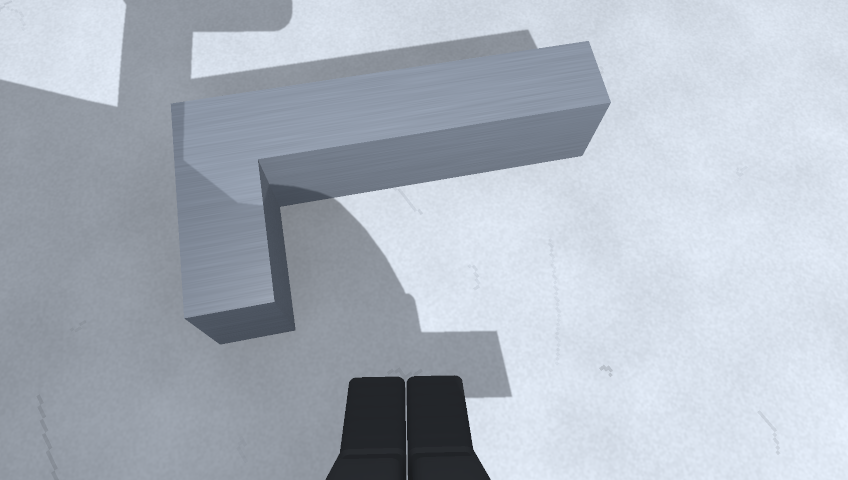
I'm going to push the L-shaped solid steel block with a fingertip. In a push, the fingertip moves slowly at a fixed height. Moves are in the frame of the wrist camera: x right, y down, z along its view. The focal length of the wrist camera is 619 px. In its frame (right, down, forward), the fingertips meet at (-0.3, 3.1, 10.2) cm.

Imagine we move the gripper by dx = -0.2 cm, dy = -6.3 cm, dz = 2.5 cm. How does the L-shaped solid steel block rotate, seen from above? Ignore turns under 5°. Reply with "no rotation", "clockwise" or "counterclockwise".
counterclockwise
